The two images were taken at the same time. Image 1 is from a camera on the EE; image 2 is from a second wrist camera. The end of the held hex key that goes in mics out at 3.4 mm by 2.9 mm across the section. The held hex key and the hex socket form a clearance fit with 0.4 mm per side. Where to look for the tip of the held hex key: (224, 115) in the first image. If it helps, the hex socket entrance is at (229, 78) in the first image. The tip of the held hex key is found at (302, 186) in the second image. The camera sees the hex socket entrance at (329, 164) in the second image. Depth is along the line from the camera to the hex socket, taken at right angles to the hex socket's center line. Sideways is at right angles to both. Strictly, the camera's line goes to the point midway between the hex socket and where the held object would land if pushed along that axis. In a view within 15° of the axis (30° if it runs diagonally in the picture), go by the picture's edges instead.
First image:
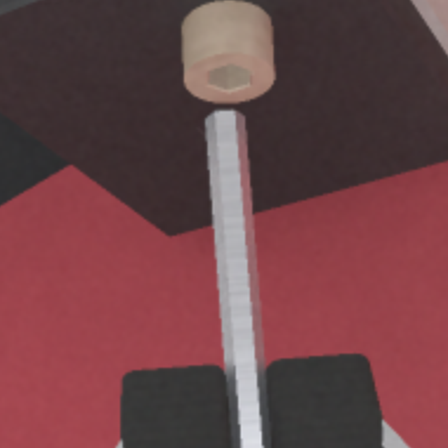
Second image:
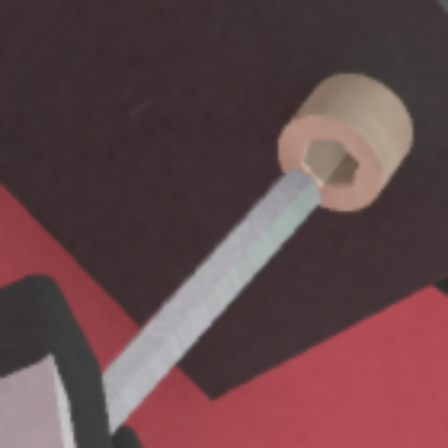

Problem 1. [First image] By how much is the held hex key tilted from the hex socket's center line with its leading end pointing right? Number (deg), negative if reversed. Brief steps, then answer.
Leading end at (224, 115)
20 mm back along its center line: (243, 342)
If it were straight, that would be at (235, 332)
The difference has a component of 7.1 px right
At about 12.03 px/mm, that's 7.1 / 12.03 = 0.6 mm
Its rear end leans asin(0.6 / 20) = 2° that way, so its leading end points left
Answer: -2
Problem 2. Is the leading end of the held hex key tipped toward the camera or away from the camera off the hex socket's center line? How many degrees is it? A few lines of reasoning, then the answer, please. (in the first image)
If it were straight, the held hex key would be seen about 60° from end-on
It's seen about 69° from end-on
Its rear end leans 69 - 60 = 9° away from the camera, so its leading end points toward the camera
Answer: 9 degrees toward
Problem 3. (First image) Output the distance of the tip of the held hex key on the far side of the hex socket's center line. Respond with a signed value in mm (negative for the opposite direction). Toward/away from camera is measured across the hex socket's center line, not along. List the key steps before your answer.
The first image: leading end at (224, 115), hex socket at (229, 78)
The second image: leading end at (302, 186), hex socket at (329, 164)
Let g be the gap along the axis, d the offset away from the first image's camera, and s the offset to the right in the first image
s ≈ -0.6 mm
In the first image it looks 3.0 mm out along the axis: 0.85 g + 0.53 d = 3.0
In the second image it looks -0.6 mm across the axis (right is positive): -0.66 d + 0.75 s = -0.6
Solving: g = 3.4 mm, d = 0.2 mm
Answer: 0.2
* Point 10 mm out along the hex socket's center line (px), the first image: (234, 183)
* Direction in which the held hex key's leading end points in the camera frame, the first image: [-0.08, -0.99, 0.11]
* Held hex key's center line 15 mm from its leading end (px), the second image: (173, 328)
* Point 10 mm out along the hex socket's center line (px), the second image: (264, 252)
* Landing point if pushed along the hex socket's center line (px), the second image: (324, 157)
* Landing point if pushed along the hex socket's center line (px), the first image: (222, 80)
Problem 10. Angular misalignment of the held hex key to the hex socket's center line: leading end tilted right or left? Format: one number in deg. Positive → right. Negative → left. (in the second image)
5
